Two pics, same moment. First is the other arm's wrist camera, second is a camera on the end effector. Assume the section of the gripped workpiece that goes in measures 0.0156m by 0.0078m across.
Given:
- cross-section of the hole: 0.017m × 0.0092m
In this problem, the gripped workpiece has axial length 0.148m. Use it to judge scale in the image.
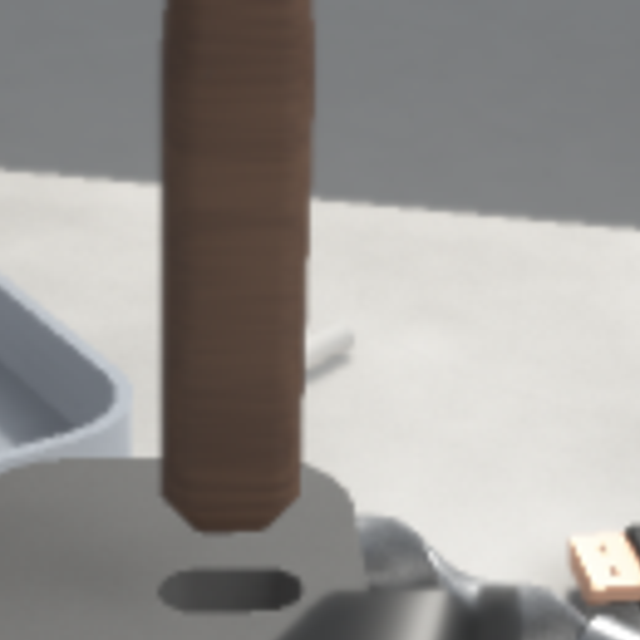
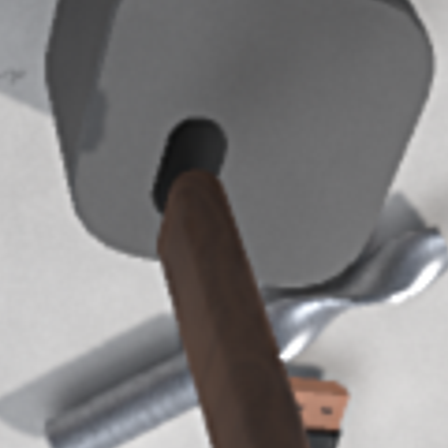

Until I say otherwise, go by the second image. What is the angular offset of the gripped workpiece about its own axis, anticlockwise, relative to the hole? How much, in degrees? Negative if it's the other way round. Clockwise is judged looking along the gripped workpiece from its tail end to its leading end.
+2.3

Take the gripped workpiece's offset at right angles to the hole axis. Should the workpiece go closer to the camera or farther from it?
Farther

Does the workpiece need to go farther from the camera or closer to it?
Farther from the camera, by 1.6 mm.

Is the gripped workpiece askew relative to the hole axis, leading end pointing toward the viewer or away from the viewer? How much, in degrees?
0.0 degrees

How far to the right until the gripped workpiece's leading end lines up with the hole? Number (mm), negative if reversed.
+2.0

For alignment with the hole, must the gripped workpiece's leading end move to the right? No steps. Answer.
Yes

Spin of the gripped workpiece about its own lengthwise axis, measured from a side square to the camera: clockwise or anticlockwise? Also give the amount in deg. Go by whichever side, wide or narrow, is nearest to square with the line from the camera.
Clockwise, 29.7 degrees
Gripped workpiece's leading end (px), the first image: (230, 521)
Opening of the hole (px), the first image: (231, 589)
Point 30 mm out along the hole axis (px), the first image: (235, 364)
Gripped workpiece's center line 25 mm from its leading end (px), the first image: (233, 325)
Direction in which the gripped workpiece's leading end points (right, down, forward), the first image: [-0.09, 0.88, 0.46]
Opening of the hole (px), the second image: (189, 170)
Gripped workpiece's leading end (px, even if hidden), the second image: (185, 205)
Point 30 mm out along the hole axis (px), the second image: (226, 286)
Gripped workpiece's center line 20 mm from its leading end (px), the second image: (210, 285)
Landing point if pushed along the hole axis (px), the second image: (173, 164)
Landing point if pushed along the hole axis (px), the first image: (229, 602)
